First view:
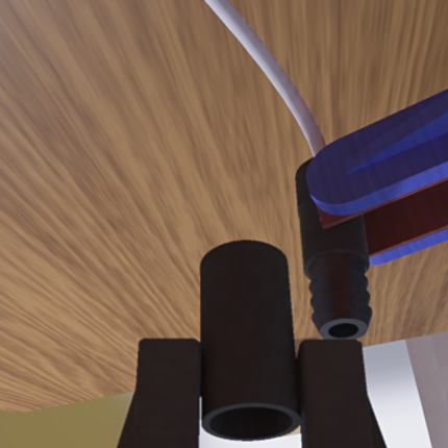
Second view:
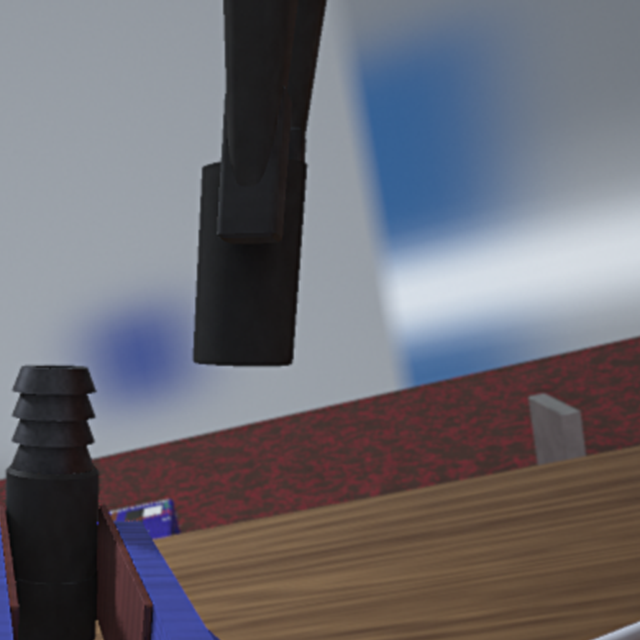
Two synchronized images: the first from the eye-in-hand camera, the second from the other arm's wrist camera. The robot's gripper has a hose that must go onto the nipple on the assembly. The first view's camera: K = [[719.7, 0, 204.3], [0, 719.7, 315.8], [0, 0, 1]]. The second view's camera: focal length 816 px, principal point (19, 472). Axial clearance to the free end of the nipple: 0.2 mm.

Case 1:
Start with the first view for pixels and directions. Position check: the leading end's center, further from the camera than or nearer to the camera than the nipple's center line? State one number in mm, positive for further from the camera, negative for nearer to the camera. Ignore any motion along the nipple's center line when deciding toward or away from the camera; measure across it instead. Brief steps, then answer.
The first view: leading end at (243, 265), nipple at (343, 330)
The second view: leading end at (241, 363), nipple at (54, 366)
Let g be the gap along the axis, d the offset away from the first view's camera, and s the offset to the right in the first view
s ≈ -17.0 mm
In the first view it looks -12.7 mm out along the axis: 0.88 g + 0.48 d + 0.03 s = -12.7
In the second view it looks 28.7 mm across the axis (right is positive): -0.98 d - 0.22 s = 28.7
Solving: g = 0.0 mm, d = -25.5 mm
Final answer: -25.5
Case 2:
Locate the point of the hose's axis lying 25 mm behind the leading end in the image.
(249, 401)
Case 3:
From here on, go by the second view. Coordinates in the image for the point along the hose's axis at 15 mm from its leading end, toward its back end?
(248, 262)
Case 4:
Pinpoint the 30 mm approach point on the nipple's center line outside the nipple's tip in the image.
(58, 142)
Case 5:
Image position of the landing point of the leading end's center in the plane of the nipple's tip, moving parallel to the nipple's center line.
(241, 365)
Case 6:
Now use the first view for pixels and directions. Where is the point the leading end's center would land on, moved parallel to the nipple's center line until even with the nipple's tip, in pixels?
(243, 263)
